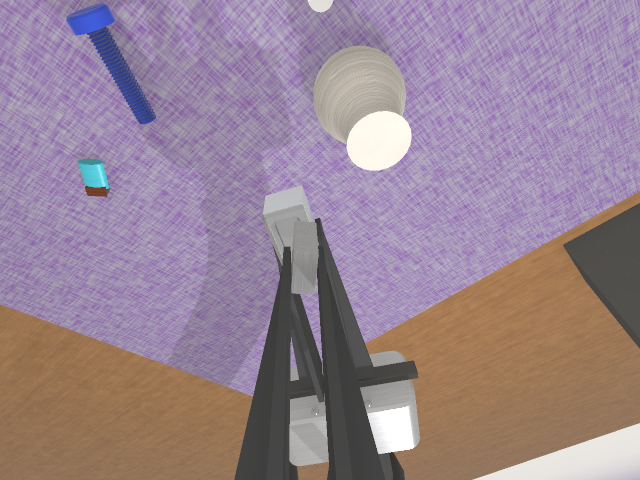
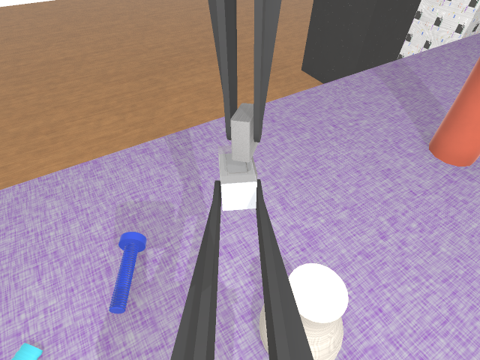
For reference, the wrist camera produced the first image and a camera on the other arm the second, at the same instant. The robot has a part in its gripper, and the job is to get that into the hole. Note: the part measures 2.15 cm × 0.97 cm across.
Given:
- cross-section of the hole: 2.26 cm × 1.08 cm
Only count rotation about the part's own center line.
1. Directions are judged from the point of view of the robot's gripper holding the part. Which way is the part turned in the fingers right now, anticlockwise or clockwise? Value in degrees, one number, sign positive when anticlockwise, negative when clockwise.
-5
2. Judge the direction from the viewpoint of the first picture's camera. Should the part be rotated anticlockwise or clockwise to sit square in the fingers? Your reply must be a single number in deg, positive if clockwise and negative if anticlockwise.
-5
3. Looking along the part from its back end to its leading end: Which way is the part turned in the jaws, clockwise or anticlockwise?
clockwise
